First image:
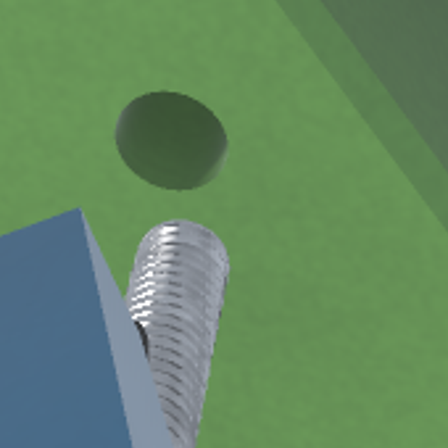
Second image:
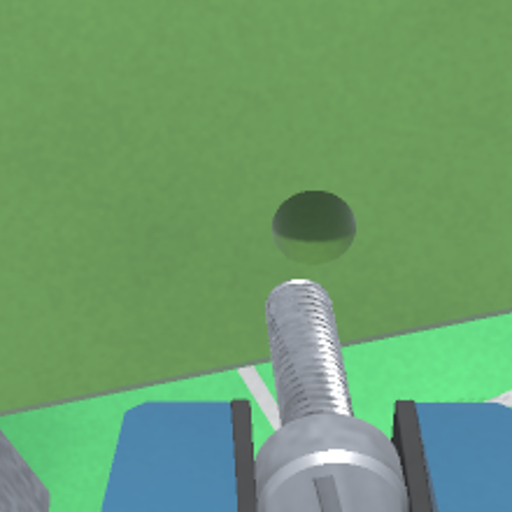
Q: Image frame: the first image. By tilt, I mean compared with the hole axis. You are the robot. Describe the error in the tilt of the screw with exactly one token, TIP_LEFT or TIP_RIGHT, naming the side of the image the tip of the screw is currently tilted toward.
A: TIP_LEFT
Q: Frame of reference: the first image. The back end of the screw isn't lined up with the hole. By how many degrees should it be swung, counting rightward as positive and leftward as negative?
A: -2°
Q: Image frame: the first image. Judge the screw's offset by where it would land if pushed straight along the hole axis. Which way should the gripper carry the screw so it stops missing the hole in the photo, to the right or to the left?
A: It should carry it to the left.
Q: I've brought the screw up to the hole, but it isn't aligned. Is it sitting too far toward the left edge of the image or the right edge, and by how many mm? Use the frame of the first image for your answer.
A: The right edge, 3 mm
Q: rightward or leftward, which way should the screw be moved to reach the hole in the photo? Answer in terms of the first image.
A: leftward
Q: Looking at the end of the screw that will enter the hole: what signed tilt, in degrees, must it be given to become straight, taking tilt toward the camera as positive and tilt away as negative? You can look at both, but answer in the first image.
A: 3°
